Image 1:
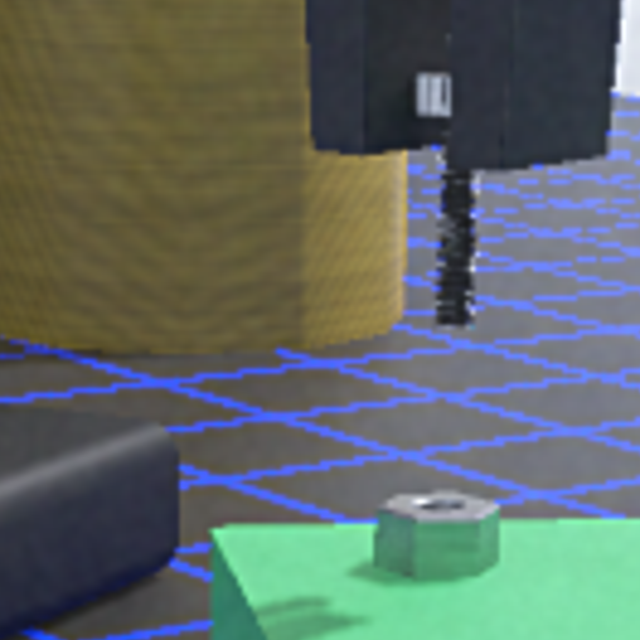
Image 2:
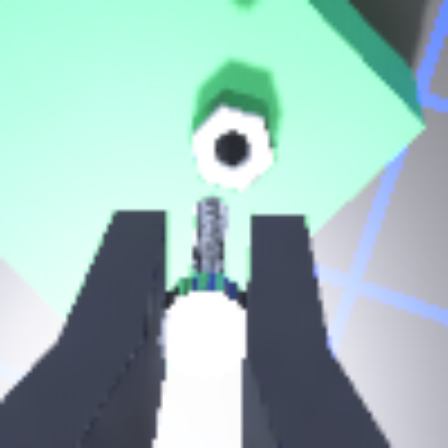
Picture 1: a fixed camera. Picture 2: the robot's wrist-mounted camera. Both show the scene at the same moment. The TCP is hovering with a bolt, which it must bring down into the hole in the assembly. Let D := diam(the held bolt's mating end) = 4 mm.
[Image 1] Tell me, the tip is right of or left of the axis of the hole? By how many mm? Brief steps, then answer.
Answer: Tip at x=453, y=326, hole at x=437, y=504
Gap along the axis ≈ 17.3 mm
Pushed straight in, it lands at x=450, y=507
Its miss has a component of 12.5 px right
Scale that way ≈ 10.61 px/mm
Offset = 12.5 / 10.61 = 1.2 mm
So: right, 1.2 mm

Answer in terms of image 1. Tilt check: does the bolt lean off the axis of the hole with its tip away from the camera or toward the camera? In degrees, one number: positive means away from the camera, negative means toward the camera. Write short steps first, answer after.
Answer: If it were straight, the bolt would be seen about 80° from end-on
It's seen about 85° from end-on
Its rear end leans 85 - 80 = 5° away from the camera, so its tip points toward the camera
So: -5
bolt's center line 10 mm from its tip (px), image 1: x=457, y=218
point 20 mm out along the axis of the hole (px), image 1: x=441, y=295
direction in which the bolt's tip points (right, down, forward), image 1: [-0.05, 0.98, 0.17]
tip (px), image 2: x=211, y=210
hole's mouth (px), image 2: x=232, y=150
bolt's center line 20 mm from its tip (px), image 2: x=205, y=316
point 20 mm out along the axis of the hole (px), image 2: x=224, y=224
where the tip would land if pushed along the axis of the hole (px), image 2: x=219, y=147
